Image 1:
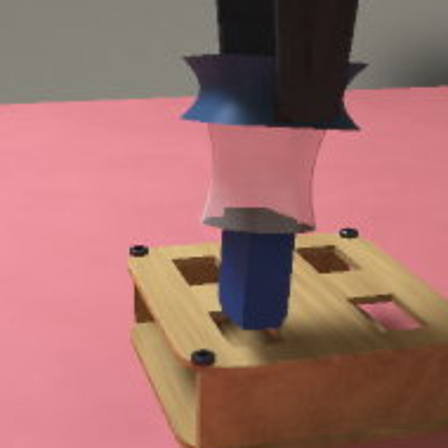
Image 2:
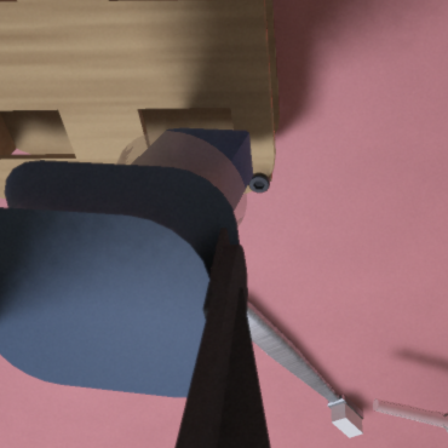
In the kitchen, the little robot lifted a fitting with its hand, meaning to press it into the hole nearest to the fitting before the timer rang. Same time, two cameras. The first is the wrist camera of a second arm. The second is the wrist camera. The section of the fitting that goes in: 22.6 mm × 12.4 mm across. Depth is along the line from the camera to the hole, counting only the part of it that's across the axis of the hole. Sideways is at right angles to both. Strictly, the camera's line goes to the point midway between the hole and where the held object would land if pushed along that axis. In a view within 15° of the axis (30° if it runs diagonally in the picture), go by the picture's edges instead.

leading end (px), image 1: [250, 321]
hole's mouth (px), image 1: [244, 326]
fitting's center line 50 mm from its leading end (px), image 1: [266, 128]
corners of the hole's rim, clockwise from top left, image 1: [206, 312], [257, 307], [285, 342], [231, 348]
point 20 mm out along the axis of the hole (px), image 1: [247, 259]
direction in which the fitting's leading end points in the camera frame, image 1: [-0.05, 0.93, 0.35]
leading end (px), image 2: [216, 145]
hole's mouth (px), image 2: [188, 133]
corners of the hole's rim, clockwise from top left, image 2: [137, 108], [230, 107], [237, 155], [149, 157]
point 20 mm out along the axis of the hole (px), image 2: [173, 171]
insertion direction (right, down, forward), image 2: [-0.02, -0.62, 0.79]
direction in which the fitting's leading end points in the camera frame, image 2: [0.13, -0.53, 0.84]
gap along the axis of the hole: 5 mm
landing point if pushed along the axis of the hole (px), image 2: [218, 136]
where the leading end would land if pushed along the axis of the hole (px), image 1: [249, 338]
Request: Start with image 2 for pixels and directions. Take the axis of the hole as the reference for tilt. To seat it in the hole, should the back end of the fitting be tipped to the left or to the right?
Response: right
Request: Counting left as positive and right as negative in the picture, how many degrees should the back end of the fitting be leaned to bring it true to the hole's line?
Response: -10°
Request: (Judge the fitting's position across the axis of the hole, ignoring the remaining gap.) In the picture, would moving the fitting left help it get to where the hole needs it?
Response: Yes
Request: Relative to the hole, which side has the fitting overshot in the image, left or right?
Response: Right
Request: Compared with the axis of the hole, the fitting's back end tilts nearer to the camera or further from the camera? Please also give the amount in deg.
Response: nearer, 1°
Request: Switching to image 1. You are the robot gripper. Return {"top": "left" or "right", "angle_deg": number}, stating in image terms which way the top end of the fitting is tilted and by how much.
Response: {"top": "right", "angle_deg": 3}
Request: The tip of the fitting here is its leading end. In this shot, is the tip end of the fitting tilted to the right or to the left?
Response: It's tilted to the left.
